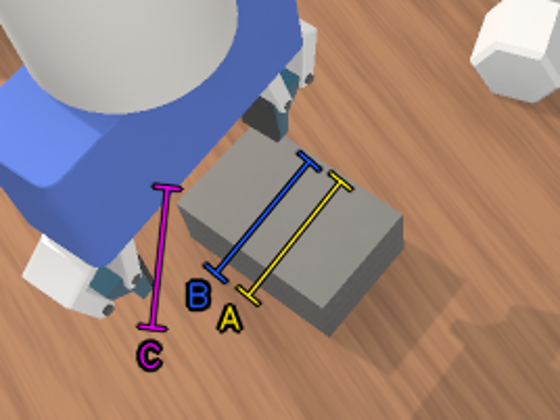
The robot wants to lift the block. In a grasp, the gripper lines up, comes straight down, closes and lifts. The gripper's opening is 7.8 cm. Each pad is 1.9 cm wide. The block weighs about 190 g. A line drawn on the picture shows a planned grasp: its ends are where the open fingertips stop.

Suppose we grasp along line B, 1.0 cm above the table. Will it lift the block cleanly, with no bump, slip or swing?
Yes.
